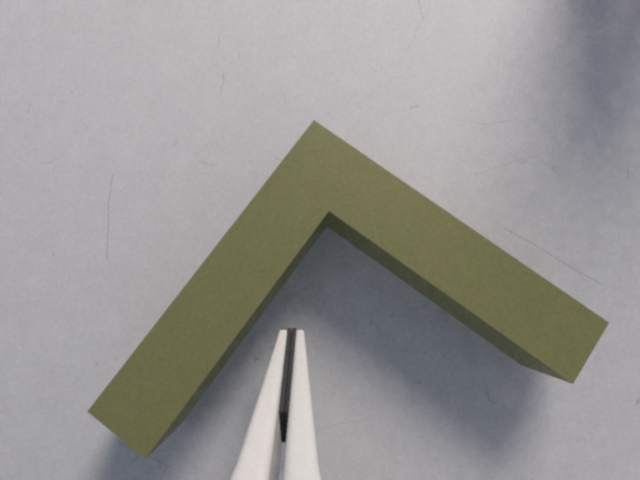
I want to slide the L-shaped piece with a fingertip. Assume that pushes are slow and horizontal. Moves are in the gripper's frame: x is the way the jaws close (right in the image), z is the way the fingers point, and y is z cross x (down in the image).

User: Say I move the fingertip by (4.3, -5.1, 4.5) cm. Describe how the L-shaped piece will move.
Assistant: It slides along with almost no turn.
